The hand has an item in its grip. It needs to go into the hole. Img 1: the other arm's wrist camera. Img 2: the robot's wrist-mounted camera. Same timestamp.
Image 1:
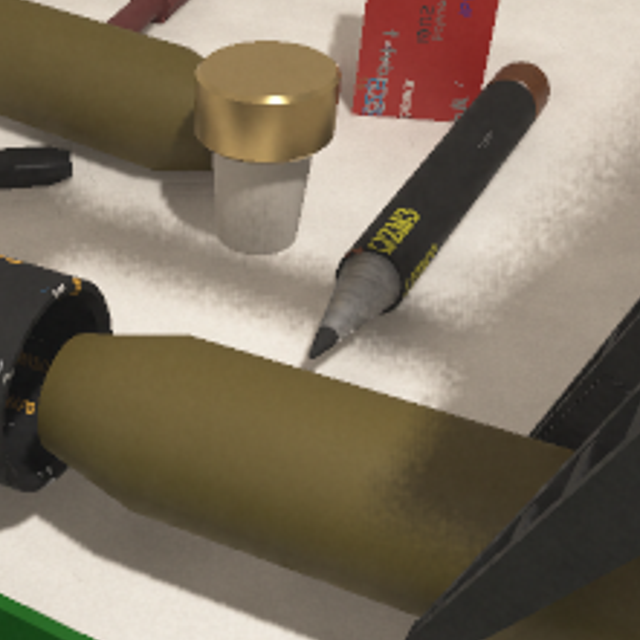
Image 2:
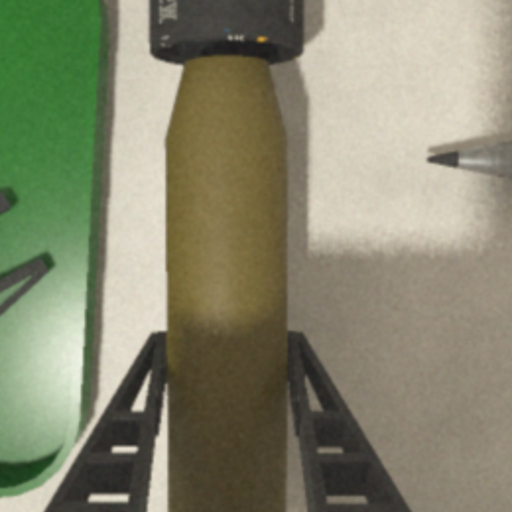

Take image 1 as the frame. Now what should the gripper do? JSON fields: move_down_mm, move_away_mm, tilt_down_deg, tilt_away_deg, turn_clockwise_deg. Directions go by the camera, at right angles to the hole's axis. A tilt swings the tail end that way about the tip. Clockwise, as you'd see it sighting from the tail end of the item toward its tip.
{"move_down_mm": -0.1, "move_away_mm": -0.1, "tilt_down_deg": 0, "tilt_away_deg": 0, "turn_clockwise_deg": 0}
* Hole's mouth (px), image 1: (59, 389)
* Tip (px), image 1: (69, 393)
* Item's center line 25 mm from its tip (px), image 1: (209, 440)
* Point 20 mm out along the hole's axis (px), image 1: (169, 425)
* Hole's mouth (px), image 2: (226, 55)
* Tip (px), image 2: (226, 64)
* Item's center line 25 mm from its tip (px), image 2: (226, 173)
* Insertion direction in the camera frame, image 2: [0.00, -1.00, -0.06]
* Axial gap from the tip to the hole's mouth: 2.0 mm
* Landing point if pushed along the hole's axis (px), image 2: (226, 55)
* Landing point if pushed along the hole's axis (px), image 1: (59, 390)
